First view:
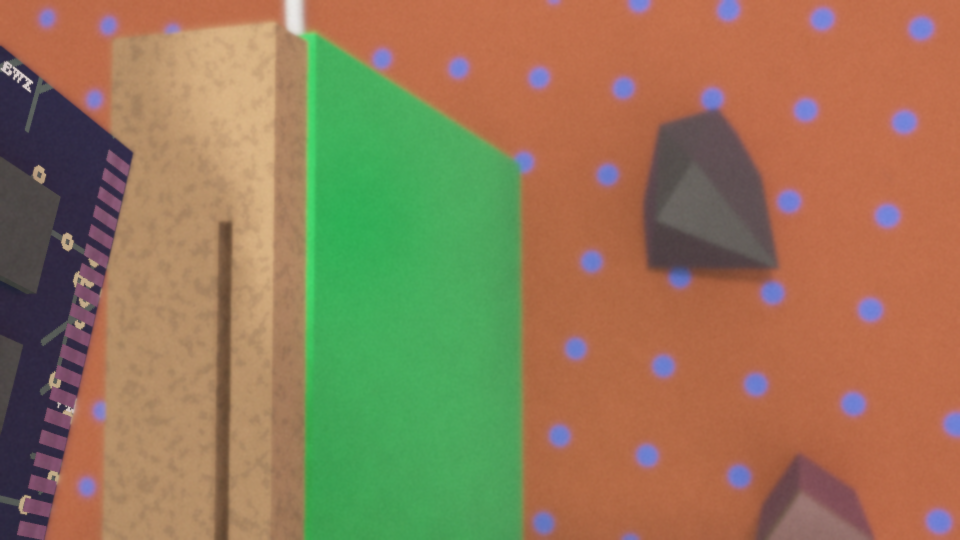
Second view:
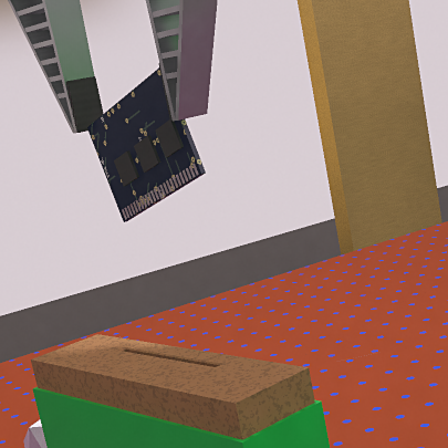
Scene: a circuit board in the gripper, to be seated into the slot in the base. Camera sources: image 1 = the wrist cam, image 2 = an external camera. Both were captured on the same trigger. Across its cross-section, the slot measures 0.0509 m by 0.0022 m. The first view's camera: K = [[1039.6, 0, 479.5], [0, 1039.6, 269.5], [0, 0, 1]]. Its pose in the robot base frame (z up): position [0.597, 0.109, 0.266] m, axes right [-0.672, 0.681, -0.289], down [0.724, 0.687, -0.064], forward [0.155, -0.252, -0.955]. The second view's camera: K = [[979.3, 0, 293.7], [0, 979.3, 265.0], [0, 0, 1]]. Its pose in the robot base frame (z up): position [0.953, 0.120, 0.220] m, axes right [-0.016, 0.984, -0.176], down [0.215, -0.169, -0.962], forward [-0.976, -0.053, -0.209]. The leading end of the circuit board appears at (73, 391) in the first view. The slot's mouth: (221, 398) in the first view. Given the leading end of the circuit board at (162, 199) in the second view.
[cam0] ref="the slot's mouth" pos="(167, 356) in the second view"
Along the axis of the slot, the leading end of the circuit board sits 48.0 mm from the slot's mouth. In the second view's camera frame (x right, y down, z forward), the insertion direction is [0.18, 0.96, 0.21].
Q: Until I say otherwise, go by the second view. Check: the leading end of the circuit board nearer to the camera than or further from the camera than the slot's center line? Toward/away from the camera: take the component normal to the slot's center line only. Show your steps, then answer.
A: The second view: leading end at (162, 199), slot at (167, 356)
The first view: leading end at (73, 391), slot at (221, 398)
Let g be the gap along the axis, d the offset away from the second view's camera, and s the offset to the right in the second view
s ≈ 8.6 mm
In the second view it looks 48.8 mm out along the axis: 0.96 g + 0.27 d = 48.8
In the first view it looks -2.1 mm across the axis (down is positive): -0.77 d + 0.64 s = -2.1
Solving: g = 48.1 mm, d = 9.9 mm
Final answer: Further

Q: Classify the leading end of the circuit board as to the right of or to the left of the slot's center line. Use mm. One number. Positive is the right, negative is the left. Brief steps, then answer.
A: Leading end at (162, 199), slot at (167, 356)
Gap along the axis ≈ 48.0 mm
Pushed straight in, it lands at (192, 342)
Its miss has a component of 27.0 px to the right
Scale that way ≈ 3.14 px/mm
Offset = 27.0 / 3.14 = 8.6 mm
Final answer: 8.6

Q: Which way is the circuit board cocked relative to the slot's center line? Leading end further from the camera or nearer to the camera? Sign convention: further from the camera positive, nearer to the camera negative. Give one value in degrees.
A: -15

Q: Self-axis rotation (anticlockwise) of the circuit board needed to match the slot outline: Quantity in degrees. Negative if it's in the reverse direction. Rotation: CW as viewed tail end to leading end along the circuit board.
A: 1

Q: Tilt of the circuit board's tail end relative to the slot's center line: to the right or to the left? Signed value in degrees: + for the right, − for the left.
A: -9
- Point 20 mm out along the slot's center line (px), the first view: (136, 407)
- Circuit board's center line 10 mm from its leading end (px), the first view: (1, 362)
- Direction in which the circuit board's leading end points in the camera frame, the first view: [0.27, 0.36, 0.89]
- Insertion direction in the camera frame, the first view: [0.29, 0.06, 0.96]
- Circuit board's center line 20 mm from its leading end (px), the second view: (139, 140)
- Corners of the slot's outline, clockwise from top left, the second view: (120, 350), (125, 347), (221, 364), (215, 366)
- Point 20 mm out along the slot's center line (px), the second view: (154, 296)
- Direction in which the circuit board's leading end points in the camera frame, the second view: [0.36, 0.93, -0.02]
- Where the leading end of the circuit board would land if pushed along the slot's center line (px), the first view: (302, 374)

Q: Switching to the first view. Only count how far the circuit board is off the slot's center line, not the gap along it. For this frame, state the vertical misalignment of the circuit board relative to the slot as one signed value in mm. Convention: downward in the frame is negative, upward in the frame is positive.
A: +2.3 mm

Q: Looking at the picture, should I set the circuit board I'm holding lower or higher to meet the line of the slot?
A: lower

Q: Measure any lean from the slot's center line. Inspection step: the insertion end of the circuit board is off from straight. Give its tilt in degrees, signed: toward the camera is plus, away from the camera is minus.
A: -2°

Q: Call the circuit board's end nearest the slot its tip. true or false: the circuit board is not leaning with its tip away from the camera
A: false
